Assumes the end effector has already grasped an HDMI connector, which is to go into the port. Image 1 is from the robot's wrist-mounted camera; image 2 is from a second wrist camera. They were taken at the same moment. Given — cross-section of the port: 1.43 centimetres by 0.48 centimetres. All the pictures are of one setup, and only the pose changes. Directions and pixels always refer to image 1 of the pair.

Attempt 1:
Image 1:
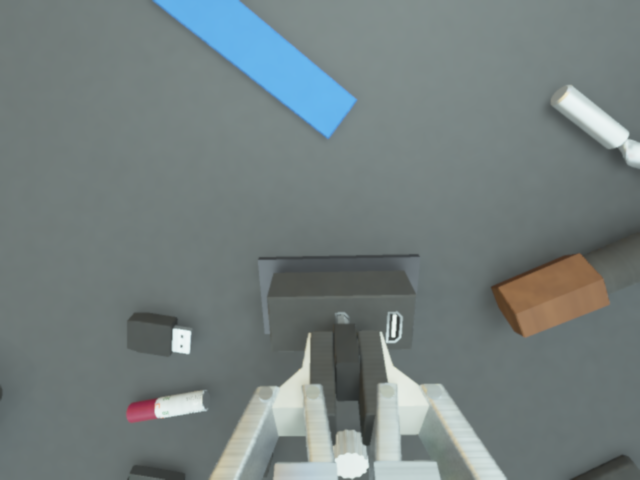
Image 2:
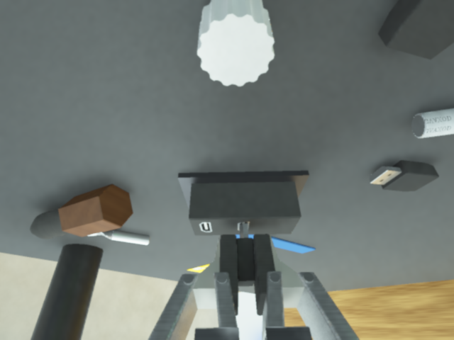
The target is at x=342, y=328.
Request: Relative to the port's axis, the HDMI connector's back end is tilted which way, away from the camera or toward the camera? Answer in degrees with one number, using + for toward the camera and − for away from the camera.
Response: 0

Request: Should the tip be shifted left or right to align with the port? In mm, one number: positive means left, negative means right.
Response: 0.0

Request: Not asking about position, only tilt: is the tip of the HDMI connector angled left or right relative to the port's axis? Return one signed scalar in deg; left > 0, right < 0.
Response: 0

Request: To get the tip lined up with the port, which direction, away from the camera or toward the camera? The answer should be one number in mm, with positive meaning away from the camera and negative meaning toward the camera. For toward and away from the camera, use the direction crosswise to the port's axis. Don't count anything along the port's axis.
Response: 0.0

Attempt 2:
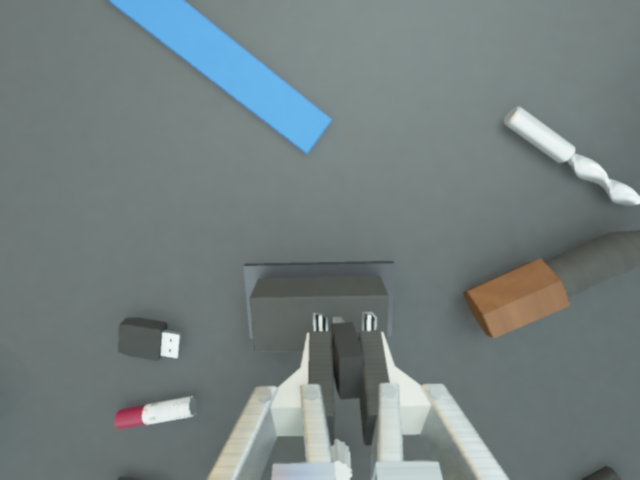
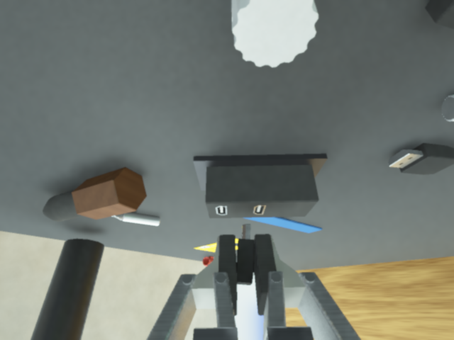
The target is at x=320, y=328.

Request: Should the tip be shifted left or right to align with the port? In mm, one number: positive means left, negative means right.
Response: 8.0

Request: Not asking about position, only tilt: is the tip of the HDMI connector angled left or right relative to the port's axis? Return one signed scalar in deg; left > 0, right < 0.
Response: 5

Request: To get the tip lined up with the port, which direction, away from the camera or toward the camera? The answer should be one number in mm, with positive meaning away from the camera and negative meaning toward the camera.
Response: 3.6

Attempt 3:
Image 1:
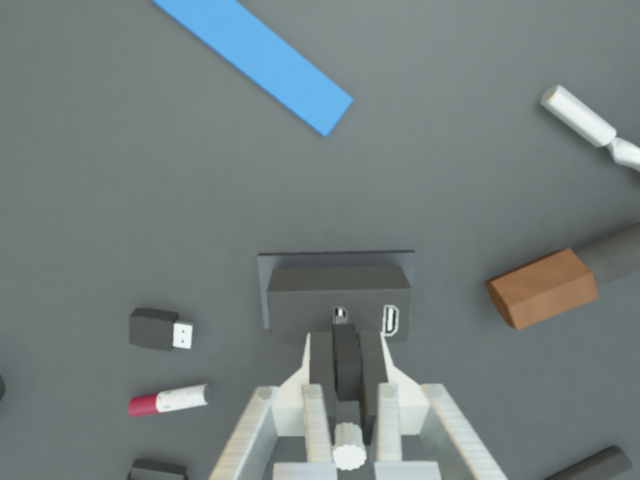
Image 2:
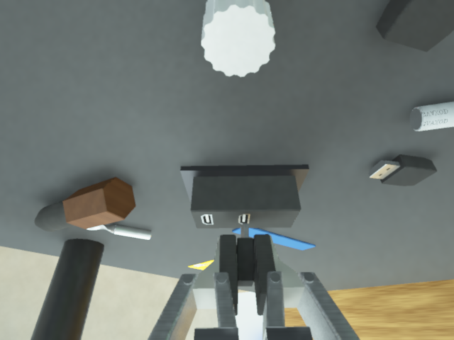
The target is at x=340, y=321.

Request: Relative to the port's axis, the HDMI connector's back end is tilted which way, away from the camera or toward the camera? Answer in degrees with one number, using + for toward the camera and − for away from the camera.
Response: -1

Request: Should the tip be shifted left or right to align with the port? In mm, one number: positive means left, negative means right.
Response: 0.0

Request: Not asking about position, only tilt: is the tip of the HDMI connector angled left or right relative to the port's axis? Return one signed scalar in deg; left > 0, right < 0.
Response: 1

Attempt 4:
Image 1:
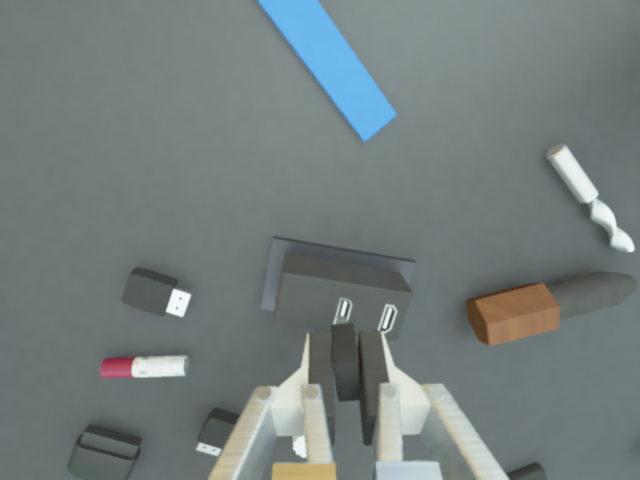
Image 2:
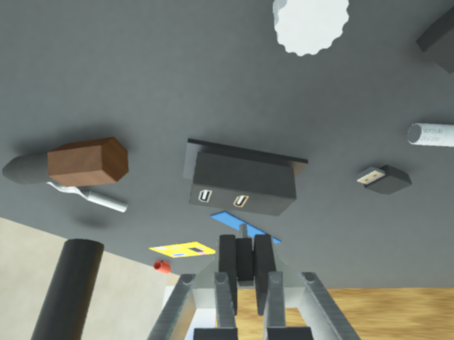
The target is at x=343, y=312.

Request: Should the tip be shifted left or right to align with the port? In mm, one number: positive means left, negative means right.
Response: -1.8

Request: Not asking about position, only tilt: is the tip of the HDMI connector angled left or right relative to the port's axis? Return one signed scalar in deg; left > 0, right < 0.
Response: -4

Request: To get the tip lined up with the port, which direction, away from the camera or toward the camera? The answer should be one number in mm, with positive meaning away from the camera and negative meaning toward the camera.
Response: 2.7
